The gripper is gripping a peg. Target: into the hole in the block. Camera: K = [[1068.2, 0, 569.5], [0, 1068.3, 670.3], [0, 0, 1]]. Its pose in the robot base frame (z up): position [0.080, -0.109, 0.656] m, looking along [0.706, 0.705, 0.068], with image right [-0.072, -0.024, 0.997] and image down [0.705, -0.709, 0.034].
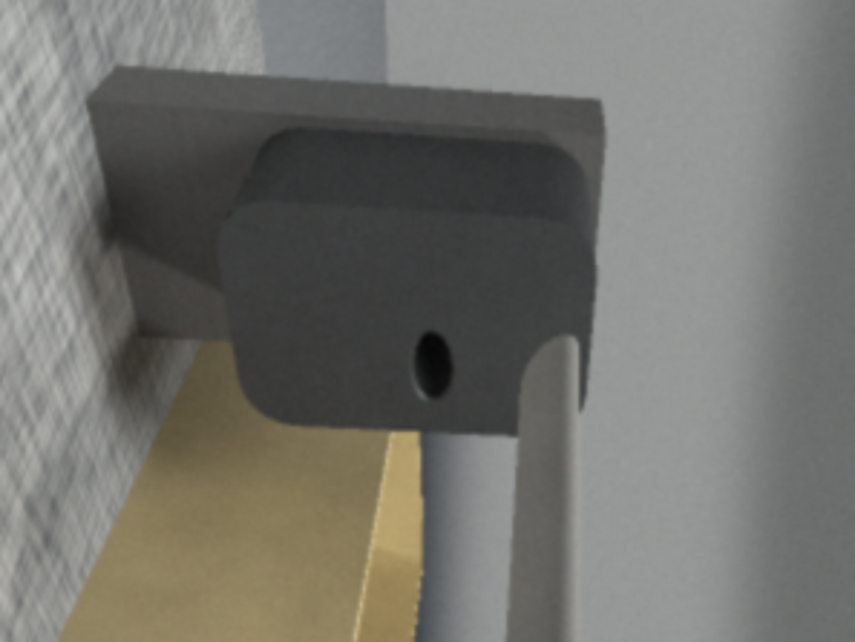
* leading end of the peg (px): (549, 371)
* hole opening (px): (432, 367)
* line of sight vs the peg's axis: 32°
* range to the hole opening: 22.2 cm
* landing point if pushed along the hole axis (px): (547, 261)
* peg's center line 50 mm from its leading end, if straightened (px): (553, 575)

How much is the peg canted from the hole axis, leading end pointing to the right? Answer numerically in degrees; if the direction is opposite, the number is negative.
1

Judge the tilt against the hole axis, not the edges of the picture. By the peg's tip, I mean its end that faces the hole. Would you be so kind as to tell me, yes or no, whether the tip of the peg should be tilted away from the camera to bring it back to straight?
Yes

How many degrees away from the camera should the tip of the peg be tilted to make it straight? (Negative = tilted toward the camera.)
3°

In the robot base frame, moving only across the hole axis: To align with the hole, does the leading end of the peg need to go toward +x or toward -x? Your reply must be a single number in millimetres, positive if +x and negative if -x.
22.8

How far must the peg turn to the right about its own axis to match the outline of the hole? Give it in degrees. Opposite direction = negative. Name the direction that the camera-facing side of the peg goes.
-26

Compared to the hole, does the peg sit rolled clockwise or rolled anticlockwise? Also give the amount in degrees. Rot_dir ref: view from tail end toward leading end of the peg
clockwise, 26°

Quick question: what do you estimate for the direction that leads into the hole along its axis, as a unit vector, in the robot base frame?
[0.00, 1.00, 0.00]

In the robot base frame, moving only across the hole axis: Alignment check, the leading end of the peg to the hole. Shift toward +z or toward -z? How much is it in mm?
-z, 21.5 mm

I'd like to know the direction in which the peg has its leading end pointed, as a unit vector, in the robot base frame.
[-0.05, 1.00, 0.02]

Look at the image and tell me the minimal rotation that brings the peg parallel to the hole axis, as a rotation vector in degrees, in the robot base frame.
[-1, 0, -3]

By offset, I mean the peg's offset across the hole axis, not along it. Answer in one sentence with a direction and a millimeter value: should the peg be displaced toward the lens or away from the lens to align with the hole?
It should be displaced 23.7 mm away from the lens.

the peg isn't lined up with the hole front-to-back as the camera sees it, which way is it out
forward, toward the camera
